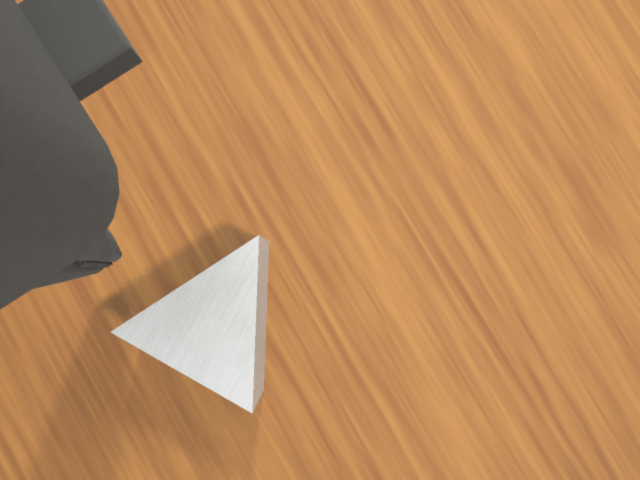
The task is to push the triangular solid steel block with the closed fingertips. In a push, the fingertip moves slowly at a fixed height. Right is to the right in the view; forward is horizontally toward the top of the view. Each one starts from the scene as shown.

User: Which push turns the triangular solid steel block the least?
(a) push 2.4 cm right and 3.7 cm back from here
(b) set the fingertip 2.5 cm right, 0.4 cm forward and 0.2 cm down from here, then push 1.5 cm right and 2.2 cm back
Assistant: (b)

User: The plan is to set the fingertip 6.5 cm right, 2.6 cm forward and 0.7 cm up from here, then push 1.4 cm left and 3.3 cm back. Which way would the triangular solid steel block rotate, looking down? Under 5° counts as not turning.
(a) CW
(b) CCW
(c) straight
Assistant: a

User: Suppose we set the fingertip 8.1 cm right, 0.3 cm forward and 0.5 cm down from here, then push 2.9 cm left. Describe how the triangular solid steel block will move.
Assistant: It slides, and turns counterclockwise by about 30° (seen from above).

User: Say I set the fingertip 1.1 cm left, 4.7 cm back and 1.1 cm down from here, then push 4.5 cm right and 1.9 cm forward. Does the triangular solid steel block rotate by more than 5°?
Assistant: Yes.

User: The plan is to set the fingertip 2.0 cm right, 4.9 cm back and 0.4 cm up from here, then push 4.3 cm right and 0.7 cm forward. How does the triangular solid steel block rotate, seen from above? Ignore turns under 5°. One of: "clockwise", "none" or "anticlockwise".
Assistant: anticlockwise
